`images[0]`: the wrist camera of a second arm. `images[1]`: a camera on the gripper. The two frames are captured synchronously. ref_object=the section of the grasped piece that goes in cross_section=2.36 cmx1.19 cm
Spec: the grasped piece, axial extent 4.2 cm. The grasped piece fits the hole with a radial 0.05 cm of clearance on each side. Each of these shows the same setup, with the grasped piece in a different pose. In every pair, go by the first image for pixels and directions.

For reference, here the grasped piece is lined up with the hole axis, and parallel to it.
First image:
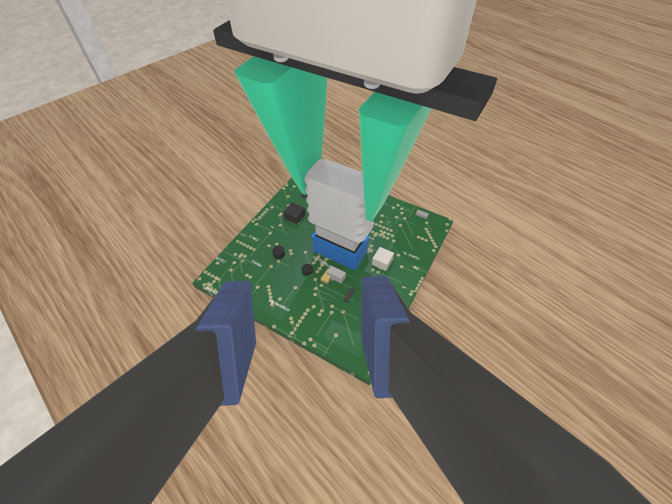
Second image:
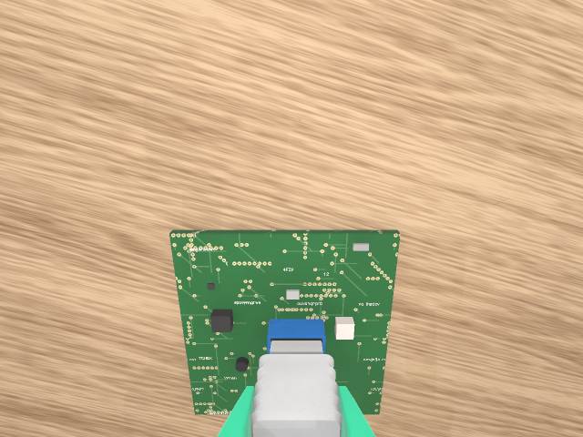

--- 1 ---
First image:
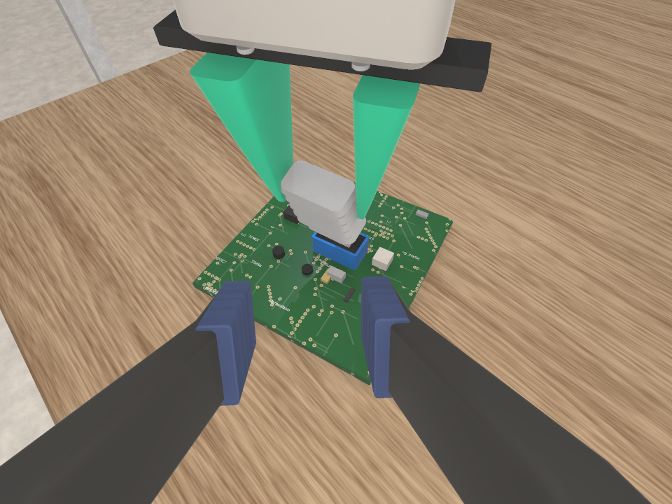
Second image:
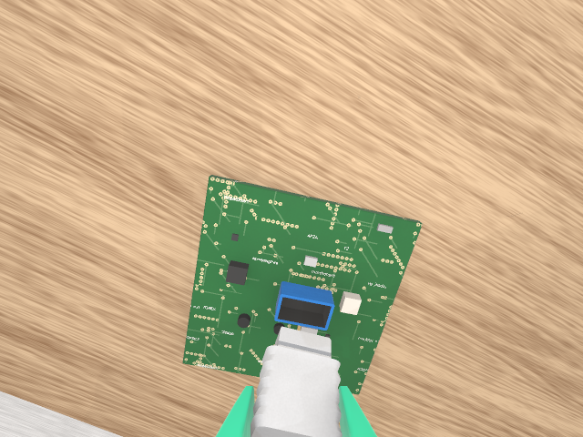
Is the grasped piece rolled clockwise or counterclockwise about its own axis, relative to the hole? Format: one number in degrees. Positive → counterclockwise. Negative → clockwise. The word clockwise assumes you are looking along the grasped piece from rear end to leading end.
-2

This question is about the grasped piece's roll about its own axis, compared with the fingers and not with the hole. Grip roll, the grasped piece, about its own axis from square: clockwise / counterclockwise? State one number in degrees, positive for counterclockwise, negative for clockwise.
-15

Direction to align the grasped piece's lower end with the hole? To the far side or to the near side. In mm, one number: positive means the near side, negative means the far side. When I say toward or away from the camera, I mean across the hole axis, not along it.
-5

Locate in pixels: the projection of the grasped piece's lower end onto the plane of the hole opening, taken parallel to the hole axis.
[335, 244]
